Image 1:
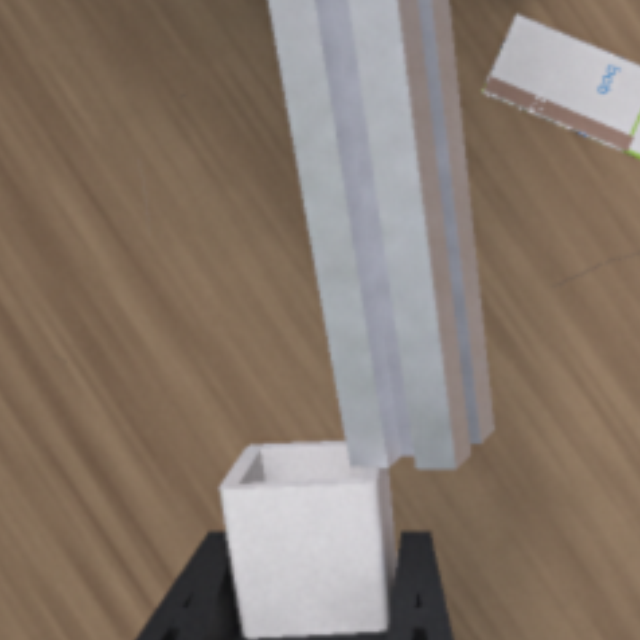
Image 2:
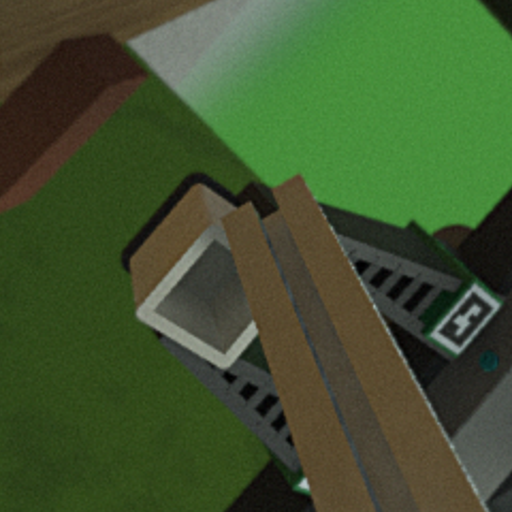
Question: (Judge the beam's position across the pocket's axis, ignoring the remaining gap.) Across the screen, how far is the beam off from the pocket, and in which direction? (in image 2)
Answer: 13.7 mm to the right
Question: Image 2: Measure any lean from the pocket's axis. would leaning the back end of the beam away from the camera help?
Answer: no
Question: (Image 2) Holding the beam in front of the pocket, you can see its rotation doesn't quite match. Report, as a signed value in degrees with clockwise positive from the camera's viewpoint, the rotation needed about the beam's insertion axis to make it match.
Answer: -21 degrees
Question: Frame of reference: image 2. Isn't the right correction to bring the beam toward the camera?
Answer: No
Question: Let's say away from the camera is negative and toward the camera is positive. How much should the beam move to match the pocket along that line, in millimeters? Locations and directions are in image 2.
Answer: -7.8 mm
